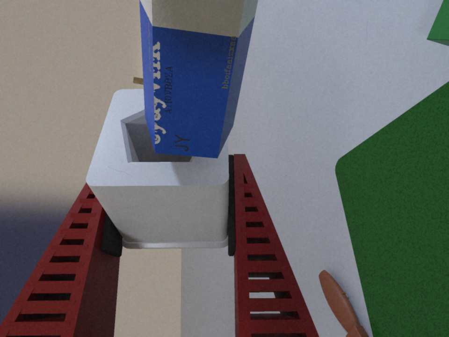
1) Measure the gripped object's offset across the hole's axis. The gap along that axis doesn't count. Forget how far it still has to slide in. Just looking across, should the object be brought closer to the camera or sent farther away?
farther away
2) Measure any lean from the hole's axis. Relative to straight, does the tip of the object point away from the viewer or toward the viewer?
toward
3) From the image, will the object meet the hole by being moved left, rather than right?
Yes
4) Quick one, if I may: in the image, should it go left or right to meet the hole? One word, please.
left
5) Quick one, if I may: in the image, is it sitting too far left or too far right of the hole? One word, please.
right
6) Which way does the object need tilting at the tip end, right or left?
Right
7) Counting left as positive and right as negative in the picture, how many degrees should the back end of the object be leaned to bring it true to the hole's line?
10.2°
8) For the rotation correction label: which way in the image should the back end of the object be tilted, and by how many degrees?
Left, 10.2°
